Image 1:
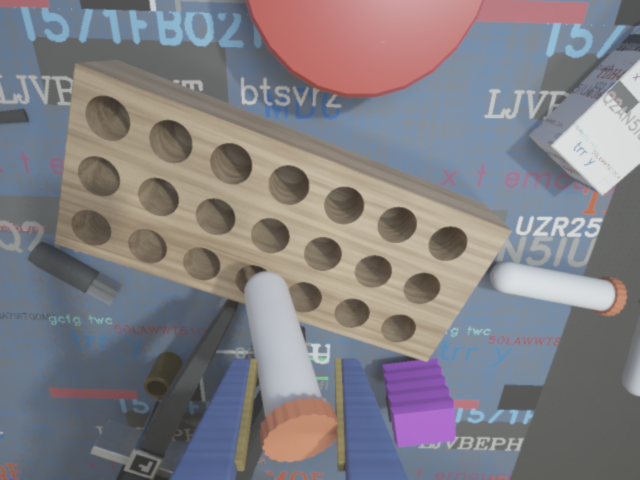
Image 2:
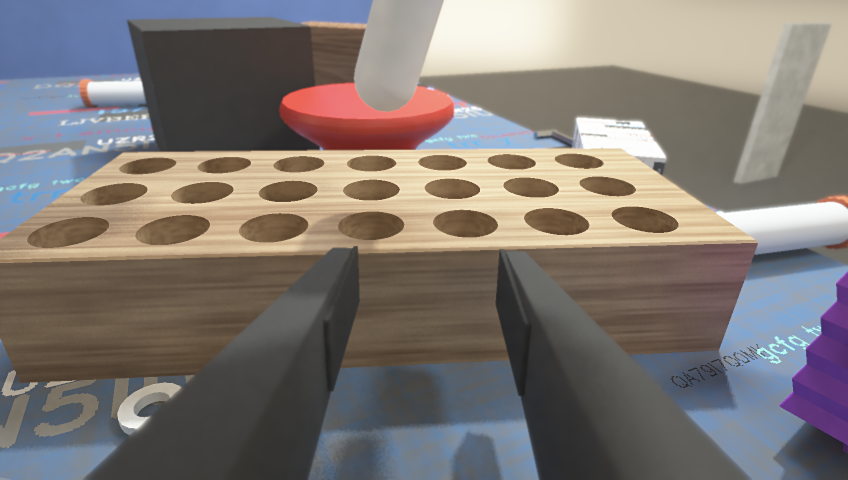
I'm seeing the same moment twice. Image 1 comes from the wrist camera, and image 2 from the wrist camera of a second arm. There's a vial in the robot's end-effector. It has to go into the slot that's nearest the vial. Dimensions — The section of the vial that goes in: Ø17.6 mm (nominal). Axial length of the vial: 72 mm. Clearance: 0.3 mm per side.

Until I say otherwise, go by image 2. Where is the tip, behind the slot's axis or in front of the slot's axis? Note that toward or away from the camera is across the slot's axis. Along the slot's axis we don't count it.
In front
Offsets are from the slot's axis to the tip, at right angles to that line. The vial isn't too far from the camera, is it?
No, it isn't.
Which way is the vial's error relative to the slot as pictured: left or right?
Right
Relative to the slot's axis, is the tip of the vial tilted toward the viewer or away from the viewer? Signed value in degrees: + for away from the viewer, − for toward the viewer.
2
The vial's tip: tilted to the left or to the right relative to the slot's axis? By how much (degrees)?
17° left
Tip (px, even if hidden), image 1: (263, 279)
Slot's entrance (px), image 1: (270, 236)
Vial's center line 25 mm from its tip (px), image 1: (273, 321)
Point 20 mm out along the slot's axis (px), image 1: (265, 255)
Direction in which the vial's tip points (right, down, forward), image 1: [-0.25, -0.55, 0.79]
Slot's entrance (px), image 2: (371, 189)
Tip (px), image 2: (377, 108)
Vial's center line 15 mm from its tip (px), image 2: (392, 56)
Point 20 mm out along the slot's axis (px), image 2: (369, 128)
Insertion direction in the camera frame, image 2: [-0.02, 0.89, 0.46]
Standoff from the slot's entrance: 27.5 mm
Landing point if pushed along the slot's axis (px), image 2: (379, 197)
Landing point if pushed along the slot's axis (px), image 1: (270, 250)
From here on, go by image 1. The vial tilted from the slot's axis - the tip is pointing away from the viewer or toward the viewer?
Toward
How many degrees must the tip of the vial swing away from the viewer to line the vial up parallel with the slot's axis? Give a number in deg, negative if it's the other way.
4
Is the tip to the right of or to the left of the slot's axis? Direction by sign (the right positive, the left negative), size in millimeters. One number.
1.8
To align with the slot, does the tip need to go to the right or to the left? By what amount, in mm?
1.8 mm left
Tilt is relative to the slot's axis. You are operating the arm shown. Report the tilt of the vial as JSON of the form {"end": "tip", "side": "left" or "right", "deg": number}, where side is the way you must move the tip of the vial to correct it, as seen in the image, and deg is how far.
{"end": "tip", "side": "right", "deg": 17}
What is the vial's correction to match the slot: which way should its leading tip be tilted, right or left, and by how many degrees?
Right, 17 degrees
